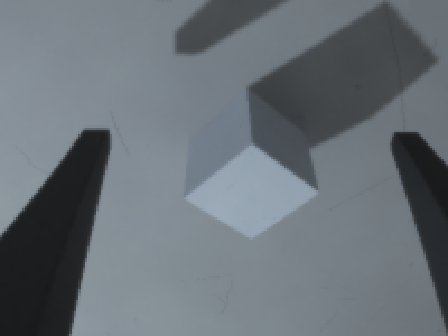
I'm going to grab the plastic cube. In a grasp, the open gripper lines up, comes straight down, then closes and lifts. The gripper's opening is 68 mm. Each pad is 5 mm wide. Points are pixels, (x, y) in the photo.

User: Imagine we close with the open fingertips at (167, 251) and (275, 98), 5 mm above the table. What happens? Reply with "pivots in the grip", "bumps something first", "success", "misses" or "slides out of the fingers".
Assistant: success
